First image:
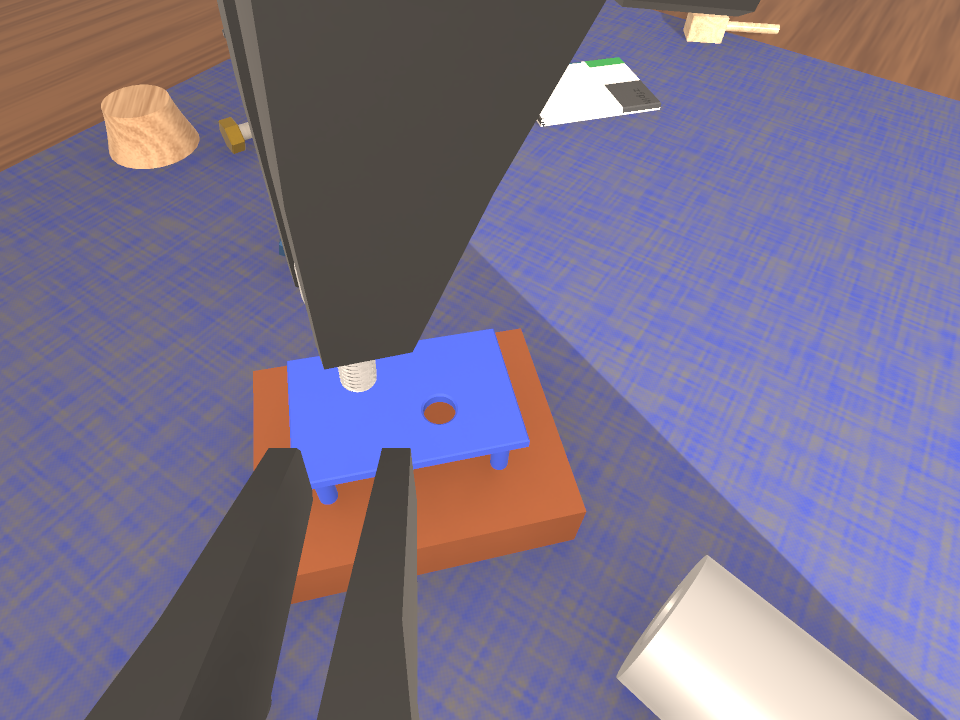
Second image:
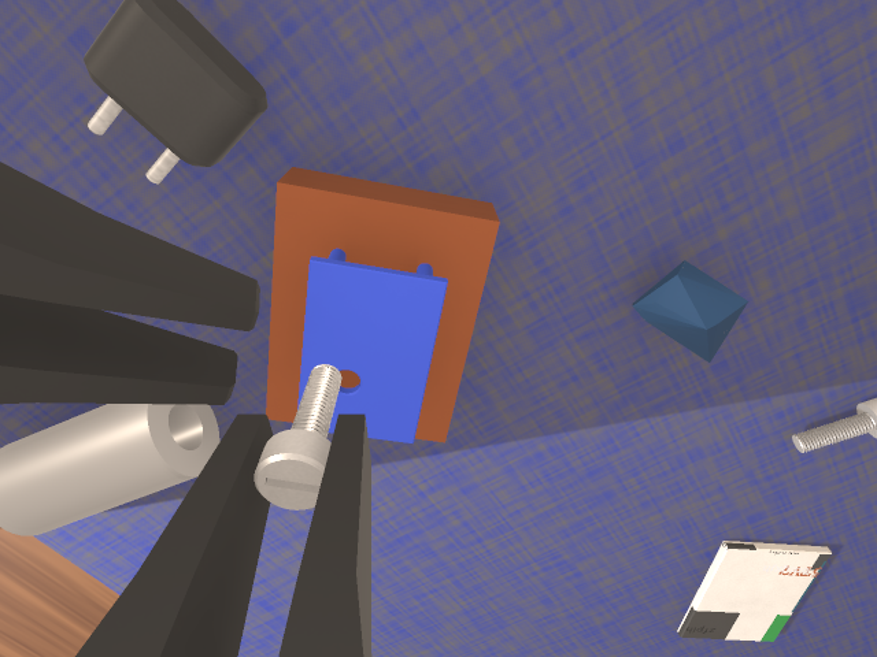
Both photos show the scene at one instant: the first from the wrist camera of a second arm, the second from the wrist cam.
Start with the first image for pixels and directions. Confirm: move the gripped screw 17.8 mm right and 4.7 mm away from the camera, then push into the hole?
No. Swing the gripped screw's back end 2.3° left, pivoting on its tip. Then make that move, and push it straight in.
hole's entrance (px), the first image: (439, 408)
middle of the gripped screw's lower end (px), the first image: (358, 378)
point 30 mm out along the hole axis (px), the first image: (436, 335)
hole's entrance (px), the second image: (346, 382)
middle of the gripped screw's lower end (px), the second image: (326, 376)
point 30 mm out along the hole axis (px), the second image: (331, 449)
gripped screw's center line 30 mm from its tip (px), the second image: (299, 463)
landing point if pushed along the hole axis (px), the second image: (339, 329)
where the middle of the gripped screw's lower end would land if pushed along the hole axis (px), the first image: (371, 434)
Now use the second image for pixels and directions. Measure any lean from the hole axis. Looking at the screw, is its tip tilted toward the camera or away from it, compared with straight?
toward
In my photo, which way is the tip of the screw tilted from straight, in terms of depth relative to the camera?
Toward the camera
